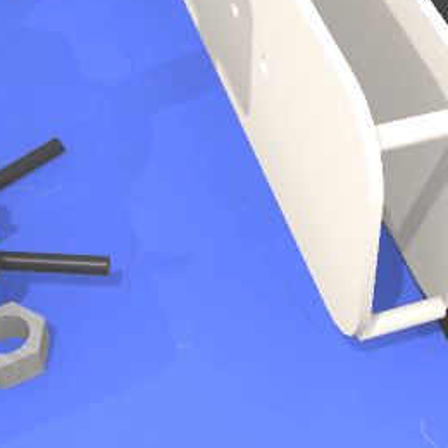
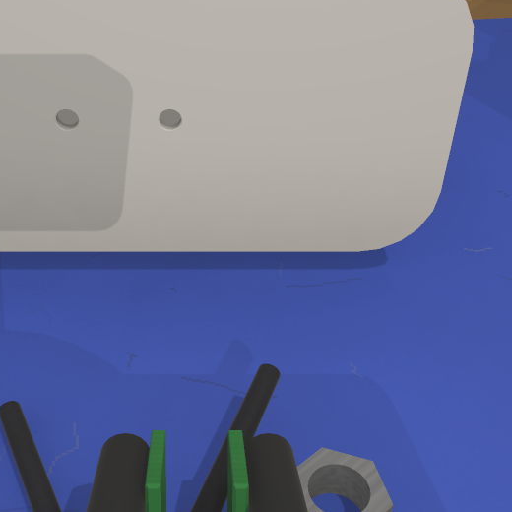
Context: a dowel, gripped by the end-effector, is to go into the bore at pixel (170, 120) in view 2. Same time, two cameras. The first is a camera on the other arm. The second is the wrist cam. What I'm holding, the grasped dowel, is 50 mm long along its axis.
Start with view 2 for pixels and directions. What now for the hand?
Swing the dowel's rear end 21.9 degrees to the right, pivoting on its leading end. Shift the dowel 19 mm to the left and 34 mm toward the viewer. Then slide it straight in.
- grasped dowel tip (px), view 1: [108, 265]
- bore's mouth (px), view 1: [264, 65]
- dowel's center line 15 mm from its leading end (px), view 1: [43, 262]
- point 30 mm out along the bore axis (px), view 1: [137, 91]
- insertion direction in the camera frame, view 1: [0.93, -0.24, 0.28]
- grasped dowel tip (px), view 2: [269, 372]
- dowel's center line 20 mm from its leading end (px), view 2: [235, 447]
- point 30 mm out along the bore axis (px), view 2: [165, 192]
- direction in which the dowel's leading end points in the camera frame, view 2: [0.37, -0.54, 0.76]
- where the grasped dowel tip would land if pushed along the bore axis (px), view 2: [255, 240]
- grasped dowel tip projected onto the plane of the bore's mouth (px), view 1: [290, 220]

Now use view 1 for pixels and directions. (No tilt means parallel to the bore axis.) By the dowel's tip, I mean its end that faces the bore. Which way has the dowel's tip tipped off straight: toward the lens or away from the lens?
Toward the lens, by 15.3°.

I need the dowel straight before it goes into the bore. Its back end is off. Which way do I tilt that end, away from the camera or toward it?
Toward the camera.

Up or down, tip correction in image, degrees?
Up 16.0°
